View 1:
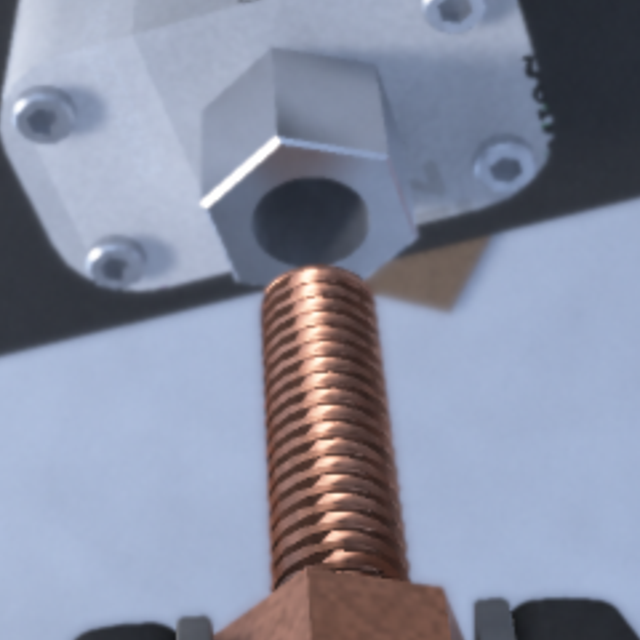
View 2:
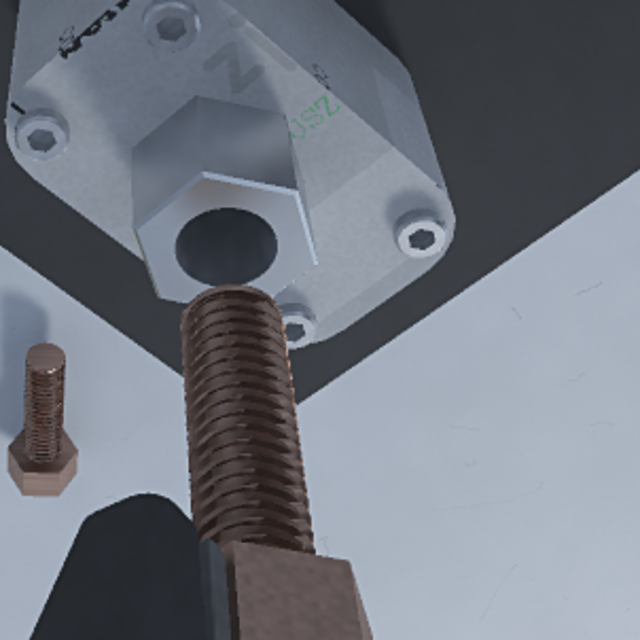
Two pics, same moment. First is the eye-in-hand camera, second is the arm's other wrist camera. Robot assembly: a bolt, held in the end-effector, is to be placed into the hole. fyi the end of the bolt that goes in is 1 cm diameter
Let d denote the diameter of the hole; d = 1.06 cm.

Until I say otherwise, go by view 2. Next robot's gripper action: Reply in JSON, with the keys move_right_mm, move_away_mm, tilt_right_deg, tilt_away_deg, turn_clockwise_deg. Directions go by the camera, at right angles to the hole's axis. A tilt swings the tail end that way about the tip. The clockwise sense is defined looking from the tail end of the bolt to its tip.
{"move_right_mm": 0.1, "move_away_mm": -0.1, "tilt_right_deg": 0, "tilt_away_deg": 0, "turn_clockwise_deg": 0}
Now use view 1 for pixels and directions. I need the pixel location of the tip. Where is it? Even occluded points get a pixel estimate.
(317, 305)
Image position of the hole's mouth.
(310, 223)
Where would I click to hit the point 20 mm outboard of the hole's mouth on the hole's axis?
(325, 394)
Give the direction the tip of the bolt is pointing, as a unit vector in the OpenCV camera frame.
[0.01, -0.51, 0.86]
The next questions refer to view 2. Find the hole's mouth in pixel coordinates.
(226, 248)
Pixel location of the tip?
(231, 319)
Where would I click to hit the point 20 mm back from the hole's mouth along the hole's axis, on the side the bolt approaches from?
(240, 394)
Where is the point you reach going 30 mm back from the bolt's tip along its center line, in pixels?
(258, 591)
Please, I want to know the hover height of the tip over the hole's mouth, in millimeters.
10.4 mm
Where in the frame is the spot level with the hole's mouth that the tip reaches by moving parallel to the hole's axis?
(224, 248)
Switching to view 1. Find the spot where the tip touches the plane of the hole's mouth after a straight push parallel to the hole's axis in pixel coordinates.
(310, 221)
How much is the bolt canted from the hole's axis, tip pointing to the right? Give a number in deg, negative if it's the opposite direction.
0
